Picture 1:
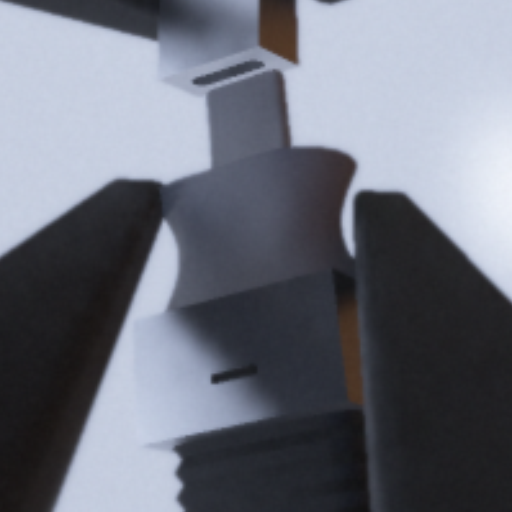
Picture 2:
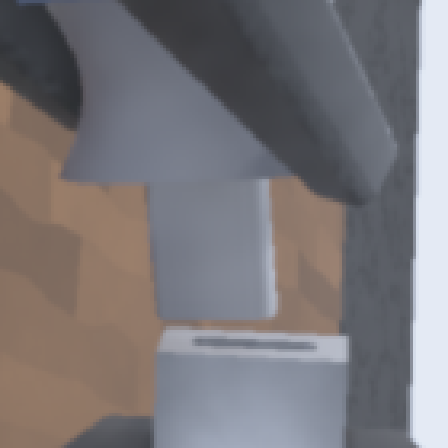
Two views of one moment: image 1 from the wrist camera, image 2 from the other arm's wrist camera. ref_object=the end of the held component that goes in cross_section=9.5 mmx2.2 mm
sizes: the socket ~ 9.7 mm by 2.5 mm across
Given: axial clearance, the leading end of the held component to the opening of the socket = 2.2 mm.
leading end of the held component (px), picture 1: (244, 83)
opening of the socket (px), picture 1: (227, 73)
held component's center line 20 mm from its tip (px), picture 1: (261, 263)
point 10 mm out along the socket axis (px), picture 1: (227, 159)
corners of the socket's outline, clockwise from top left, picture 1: (187, 80), (254, 58), (268, 65), (201, 87)
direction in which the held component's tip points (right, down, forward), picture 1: [-0.09, -0.86, 0.50]
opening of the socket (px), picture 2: (254, 344)
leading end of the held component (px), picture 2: (216, 316)
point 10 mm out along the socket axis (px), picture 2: (259, 216)
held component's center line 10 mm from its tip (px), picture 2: (206, 187)
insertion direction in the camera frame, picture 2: [-0.04, 0.98, 0.18]
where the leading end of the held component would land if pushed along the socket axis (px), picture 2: (215, 344)
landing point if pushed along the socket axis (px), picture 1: (244, 64)

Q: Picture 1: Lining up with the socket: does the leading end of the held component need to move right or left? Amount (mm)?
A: 1.8 mm left

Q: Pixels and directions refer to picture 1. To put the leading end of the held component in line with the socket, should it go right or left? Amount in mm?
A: 1.8 mm left

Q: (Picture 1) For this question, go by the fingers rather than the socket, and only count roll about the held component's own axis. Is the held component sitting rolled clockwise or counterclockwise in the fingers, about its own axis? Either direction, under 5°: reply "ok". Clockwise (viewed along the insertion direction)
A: counterclockwise

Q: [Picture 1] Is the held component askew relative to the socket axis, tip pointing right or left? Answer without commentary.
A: left

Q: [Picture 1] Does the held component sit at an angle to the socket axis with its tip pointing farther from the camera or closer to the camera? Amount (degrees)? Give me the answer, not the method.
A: 4° farther

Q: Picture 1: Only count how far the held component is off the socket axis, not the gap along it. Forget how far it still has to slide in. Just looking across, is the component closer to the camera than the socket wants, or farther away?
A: closer

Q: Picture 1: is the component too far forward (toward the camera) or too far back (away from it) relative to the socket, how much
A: too far forward, 2.4 mm

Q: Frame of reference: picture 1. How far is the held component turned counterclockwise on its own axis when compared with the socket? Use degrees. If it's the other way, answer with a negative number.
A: -8

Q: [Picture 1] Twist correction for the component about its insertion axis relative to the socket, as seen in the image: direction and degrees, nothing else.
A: counterclockwise 8°

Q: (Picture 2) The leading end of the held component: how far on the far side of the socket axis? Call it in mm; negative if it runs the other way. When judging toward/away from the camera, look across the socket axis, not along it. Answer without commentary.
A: -0.6

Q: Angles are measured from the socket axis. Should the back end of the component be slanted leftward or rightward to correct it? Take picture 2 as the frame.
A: It should be slanted rightward.

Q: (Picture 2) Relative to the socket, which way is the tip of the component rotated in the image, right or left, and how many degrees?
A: Right, 6 degrees
